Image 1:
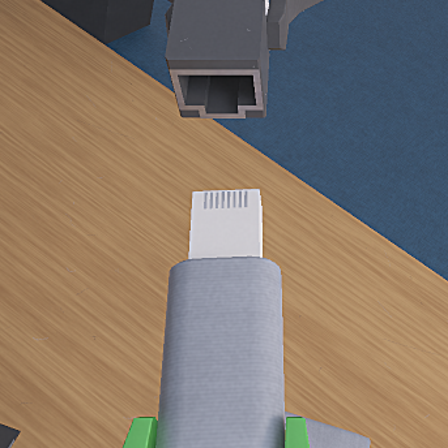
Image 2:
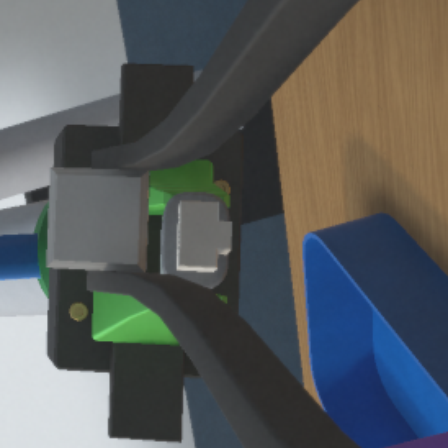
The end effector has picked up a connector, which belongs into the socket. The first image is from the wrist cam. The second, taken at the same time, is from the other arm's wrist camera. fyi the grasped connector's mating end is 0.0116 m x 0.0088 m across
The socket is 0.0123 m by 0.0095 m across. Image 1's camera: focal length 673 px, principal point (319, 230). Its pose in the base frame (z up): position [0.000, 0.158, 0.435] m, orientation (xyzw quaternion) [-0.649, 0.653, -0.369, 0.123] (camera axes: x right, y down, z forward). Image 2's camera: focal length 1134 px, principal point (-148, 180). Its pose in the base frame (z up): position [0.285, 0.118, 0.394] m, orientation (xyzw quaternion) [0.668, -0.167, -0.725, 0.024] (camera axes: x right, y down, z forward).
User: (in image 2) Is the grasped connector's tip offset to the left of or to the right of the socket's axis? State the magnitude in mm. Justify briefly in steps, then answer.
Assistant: Tip at (198, 234), socket at (103, 224)
Gap along the axis ≈ 11.5 mm
Pushed straight in, it lands at (201, 232)
Its miss has a component of 97.4 px to the right
Scale that way ≈ 6.19 px/mm
Offset = 97.4 / 6.19 = 15.7 mm
Final answer: Right, 15.7 mm

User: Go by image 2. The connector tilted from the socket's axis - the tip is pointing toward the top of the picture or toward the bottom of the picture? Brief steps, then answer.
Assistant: Tip at (198, 234)
50 mm back along its center line: (189, 251)
If it were straight, that would be at (190, 239)
The difference has a component of 11.5 px toward the bottom of the picture
At about 4.62 px/mm, that's 11.5 / 4.62 = 2.5 mm
Its rear end leans asin(2.5 / 50) = 3° that way, so its tip points toward the top of the picture
Final answer: Up

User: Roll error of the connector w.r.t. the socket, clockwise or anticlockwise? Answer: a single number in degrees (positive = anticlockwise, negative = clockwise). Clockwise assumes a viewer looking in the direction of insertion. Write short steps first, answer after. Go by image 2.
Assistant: Across its tip, its midline runs from (172, 233) to (225, 235)
Matched to the socket, that would run from (172, 233) to (225, 235)
So it's rolled about 0°
Final answer: 0

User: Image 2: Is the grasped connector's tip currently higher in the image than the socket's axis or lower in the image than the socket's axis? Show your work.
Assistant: Tip at (198, 234), socket at (103, 224)
Gap along the axis ≈ 11.5 mm
Pushed straight in, it lands at (201, 232)
Its miss has a component of 9.2 px toward the bottom of the picture
Scale that way ≈ 6.01 px/mm
Offset = 9.2 / 6.01 = 1.5 mm
Final answer: Lower
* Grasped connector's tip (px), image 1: (228, 200)
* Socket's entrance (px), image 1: (218, 90)
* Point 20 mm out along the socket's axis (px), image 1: (207, 187)
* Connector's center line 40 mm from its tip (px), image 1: (222, 422)
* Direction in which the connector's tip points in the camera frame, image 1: [-0.05, -0.85, 0.53]
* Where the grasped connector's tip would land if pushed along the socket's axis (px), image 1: (232, 149)

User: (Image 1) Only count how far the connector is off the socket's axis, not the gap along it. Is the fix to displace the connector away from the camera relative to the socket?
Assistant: No
